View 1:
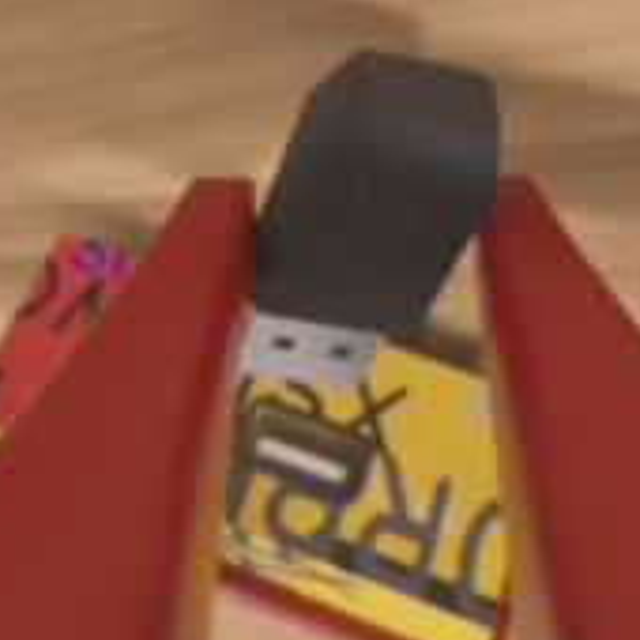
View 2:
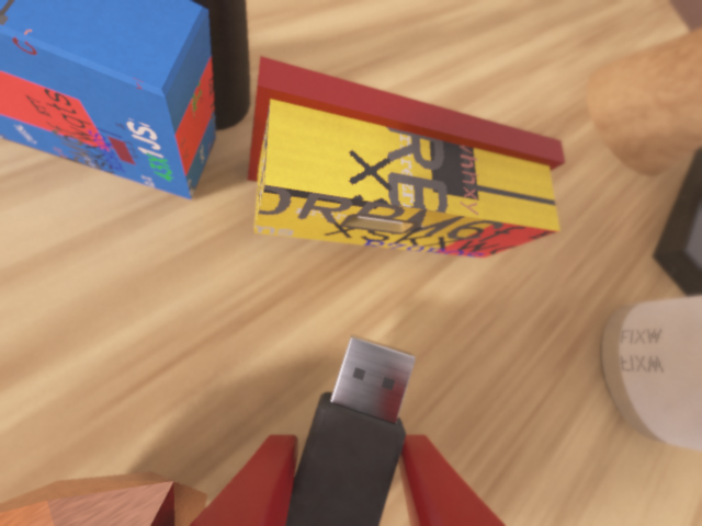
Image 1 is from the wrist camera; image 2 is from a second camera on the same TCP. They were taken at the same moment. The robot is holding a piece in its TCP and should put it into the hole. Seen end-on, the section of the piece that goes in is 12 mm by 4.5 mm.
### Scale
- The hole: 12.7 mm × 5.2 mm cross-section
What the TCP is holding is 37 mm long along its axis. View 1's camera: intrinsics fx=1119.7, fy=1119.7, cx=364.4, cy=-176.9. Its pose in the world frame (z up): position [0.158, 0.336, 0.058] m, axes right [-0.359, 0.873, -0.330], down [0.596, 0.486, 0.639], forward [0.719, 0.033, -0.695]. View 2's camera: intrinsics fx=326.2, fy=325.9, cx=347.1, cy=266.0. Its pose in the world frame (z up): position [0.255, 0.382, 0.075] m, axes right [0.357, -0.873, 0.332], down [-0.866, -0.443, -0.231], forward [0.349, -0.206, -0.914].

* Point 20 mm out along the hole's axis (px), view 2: (382, 326)
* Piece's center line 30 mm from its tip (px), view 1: (397, 150)
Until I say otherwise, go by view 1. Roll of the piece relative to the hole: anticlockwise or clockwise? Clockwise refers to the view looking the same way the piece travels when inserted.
Anticlockwise
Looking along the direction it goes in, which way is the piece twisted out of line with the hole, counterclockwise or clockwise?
It's twisted 19° counterclockwise out of line.
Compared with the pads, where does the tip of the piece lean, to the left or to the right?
Left
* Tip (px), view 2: (382, 344)
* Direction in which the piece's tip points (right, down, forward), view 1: [-0.30, 0.80, 0.51]
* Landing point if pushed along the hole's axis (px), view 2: (379, 224)
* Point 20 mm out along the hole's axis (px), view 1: (296, 373)
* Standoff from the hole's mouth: 23 mm
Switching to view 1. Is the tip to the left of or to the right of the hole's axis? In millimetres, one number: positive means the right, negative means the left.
0
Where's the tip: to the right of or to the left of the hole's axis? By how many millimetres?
0 mm
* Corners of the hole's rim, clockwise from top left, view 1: (258, 403), (367, 444), (351, 496), (239, 452)
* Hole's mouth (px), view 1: (303, 448)
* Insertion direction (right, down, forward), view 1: [0.00, 0.74, 0.68]
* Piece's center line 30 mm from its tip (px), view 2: (331, 510)
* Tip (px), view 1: (295, 359)
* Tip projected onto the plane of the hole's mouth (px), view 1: (304, 448)
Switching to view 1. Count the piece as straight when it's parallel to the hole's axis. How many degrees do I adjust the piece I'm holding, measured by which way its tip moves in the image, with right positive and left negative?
19°
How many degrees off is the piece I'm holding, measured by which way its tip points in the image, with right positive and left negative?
-19°
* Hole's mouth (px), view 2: (379, 224)
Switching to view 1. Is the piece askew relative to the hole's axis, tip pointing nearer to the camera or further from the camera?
Nearer
